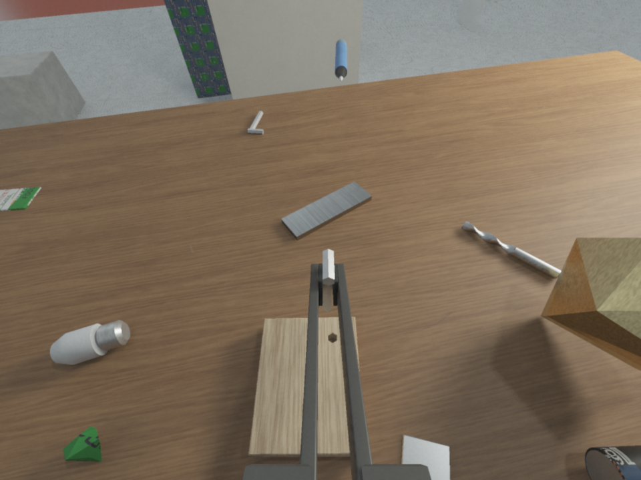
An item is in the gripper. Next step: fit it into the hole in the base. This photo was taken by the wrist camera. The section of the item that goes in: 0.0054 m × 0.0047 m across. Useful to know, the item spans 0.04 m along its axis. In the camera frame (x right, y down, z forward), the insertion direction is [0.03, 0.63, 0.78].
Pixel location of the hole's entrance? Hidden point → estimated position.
(332, 337)
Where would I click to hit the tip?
(326, 307)
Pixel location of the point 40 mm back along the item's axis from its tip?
(328, 254)
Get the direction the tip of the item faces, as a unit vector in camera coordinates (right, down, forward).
[0.00, 0.73, 0.69]
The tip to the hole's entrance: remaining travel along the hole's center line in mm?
21 mm
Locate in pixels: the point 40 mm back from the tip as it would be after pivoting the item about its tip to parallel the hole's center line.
(325, 263)
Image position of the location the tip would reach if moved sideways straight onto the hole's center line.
(332, 321)
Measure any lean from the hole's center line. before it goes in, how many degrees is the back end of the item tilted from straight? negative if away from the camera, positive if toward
-8°
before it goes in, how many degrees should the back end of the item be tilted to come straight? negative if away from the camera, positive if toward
+8°
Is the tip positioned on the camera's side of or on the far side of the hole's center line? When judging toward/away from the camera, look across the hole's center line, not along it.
Far side
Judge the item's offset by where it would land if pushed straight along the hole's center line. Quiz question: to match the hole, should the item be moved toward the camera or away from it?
Toward it
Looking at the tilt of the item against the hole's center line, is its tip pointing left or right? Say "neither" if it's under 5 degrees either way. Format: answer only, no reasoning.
neither
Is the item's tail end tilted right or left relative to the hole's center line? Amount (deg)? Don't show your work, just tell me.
Right, 2 degrees
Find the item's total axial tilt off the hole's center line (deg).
8 degrees
